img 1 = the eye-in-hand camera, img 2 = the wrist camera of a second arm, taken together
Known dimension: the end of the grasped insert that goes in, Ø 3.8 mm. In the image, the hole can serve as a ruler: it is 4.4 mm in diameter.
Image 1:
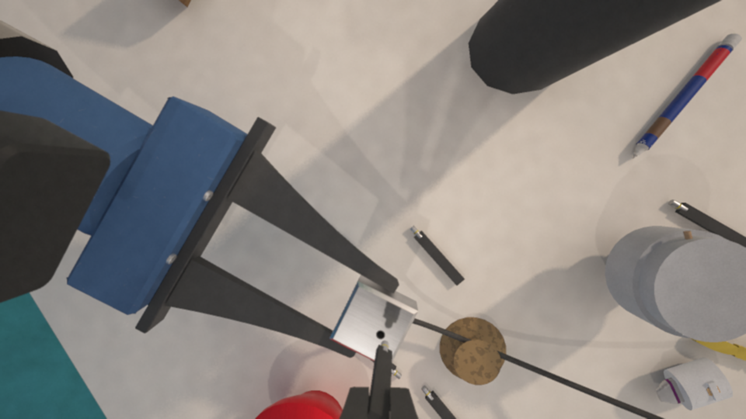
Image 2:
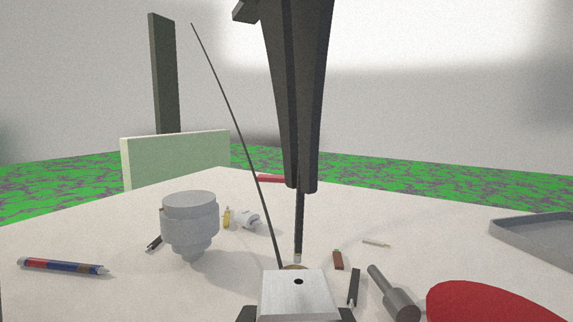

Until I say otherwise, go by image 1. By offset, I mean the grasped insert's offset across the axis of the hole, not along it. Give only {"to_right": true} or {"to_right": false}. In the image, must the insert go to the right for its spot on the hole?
{"to_right": false}
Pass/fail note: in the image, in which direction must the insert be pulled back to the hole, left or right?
Left
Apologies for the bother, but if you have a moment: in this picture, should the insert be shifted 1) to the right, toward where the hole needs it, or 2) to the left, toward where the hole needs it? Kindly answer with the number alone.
2
